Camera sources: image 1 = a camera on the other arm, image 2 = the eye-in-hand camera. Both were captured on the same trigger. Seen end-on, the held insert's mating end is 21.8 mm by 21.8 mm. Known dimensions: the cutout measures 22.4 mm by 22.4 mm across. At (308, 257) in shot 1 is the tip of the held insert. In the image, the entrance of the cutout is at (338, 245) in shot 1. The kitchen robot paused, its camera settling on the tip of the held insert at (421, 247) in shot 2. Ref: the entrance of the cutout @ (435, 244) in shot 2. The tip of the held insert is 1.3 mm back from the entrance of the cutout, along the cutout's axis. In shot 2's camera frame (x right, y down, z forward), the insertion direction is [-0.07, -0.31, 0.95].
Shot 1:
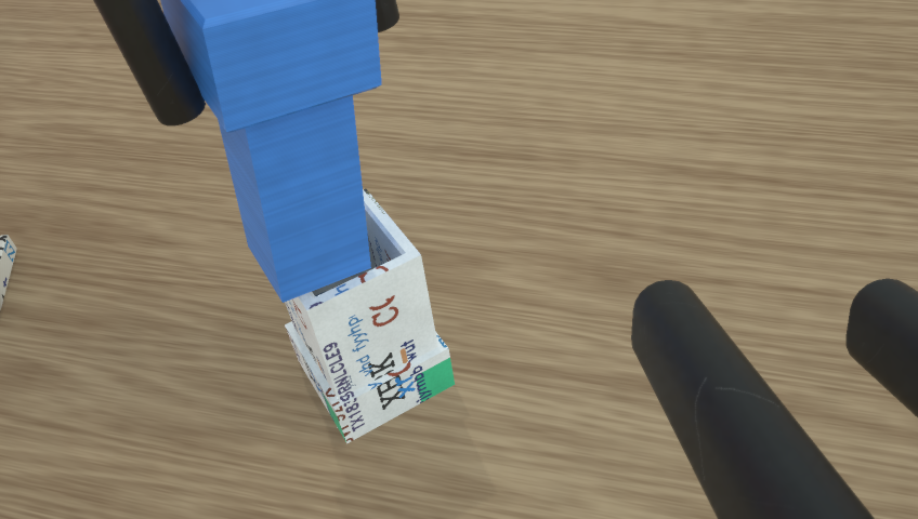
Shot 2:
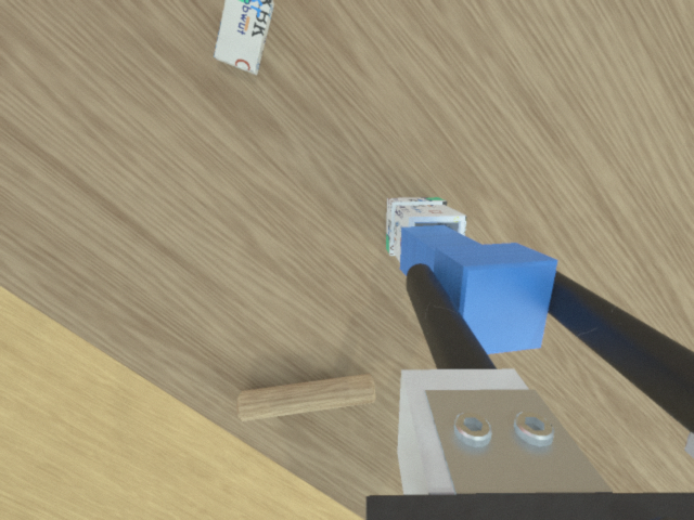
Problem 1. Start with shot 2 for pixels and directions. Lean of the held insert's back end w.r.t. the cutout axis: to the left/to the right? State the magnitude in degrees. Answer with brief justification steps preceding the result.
Tip at (421, 247)
50 mm back along its center line: (473, 286)
If it were straight, that would be at (458, 286)
The difference has a component of 14.5 px to the right
At about 2.71 px/mm, that's 14.5 / 2.71 = 5.4 mm
Its back end leans asin(5.4 / 50) = 6° that way, so its tip points to the left
Answer: right, 6 degrees

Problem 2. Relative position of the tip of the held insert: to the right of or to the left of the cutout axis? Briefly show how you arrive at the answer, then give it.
Tip at (421, 247), cutout at (435, 244)
Gap along the axis ≈ 1.3 mm
Pushed straight in, it lands at (420, 246)
Its miss has a component of 15.1 px to the left
Scale that way ≈ 1.94 px/mm
Offset = 15.1 / 1.94 = 7.8 mm
Answer: left

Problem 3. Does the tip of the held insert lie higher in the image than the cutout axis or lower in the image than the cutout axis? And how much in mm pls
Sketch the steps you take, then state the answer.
Tip at (421, 247), cutout at (435, 244)
Gap along the axis ≈ 1.3 mm
Pushed straight in, it lands at (420, 246)
Its miss has a component of 1.4 px toward the bottom of the picture
Scale that way ≈ 1.9 px/mm
Offset = 1.4 / 1.9 = 0.7 mm
Answer: lower, 0.7 mm

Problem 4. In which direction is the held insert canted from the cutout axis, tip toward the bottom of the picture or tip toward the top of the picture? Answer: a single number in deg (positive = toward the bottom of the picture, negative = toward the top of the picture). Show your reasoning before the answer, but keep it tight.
Tip at (421, 247)
50 mm back along its center line: (473, 286)
If it were straight, that would be at (458, 286)
The difference has a component of 0.0 px toward the top of the picture
At about 2.58 px/mm, that's 0.0 / 2.58 = 0.0 mm
Its back end leans asin(0.0 / 50) = 0° that way
Answer: 0
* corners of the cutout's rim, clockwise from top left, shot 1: (277, 238), (359, 201), (401, 252), (314, 294)
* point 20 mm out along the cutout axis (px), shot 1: (320, 181)
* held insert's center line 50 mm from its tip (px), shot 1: (275, 67)
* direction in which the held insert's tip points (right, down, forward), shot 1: [0.01, 0.73, 0.68]
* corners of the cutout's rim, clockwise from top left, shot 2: (415, 223), (459, 222), (455, 265), (413, 266)
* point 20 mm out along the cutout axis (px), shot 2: (449, 257)
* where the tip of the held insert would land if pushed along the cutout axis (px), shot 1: (310, 260)
